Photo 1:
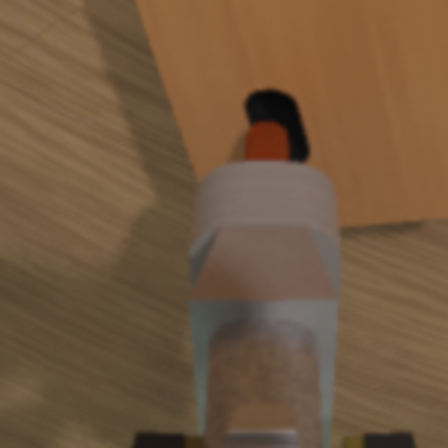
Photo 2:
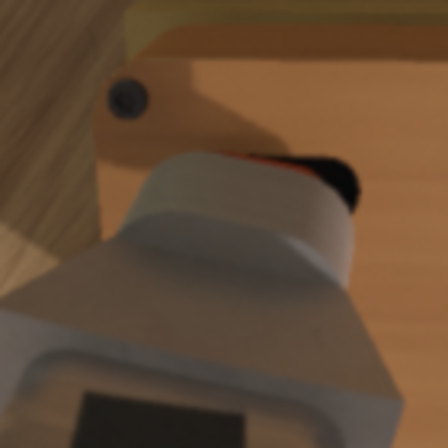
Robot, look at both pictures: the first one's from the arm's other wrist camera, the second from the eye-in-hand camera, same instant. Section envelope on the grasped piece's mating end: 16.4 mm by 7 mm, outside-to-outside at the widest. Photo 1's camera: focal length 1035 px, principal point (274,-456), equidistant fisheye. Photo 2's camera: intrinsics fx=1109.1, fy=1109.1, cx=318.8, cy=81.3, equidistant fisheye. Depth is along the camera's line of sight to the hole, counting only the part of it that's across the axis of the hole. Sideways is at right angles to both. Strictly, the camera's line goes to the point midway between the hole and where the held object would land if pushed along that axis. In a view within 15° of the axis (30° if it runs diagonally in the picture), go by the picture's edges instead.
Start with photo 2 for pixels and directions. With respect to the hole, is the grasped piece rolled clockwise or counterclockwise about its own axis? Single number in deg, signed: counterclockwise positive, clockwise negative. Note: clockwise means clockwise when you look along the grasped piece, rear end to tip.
-12
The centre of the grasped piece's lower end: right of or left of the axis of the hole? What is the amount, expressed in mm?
4 mm left
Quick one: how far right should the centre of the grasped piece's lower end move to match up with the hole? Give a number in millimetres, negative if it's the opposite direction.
4
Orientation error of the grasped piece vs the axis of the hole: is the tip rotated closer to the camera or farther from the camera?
closer
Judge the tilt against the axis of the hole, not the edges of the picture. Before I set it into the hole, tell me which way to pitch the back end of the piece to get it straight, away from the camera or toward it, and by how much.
Toward the camera by 7°
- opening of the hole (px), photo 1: (277,129)
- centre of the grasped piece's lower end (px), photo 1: (266,155)
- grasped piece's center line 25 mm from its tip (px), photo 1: (265,258)
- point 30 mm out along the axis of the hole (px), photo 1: (249,254)
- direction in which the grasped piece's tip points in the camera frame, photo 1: [0.00, -0.14, 0.99]
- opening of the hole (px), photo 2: (289,189)
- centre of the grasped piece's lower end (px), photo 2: (261,182)
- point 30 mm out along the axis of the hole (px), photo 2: (250,281)
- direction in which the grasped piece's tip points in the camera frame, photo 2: [0.10, -0.38, 0.92]
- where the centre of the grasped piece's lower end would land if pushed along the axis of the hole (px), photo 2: (265,173)
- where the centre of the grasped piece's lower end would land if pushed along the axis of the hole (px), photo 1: (269,142)
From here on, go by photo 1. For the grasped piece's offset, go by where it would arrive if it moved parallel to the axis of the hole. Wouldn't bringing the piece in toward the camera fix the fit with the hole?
Yes
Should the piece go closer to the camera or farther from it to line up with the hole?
Closer
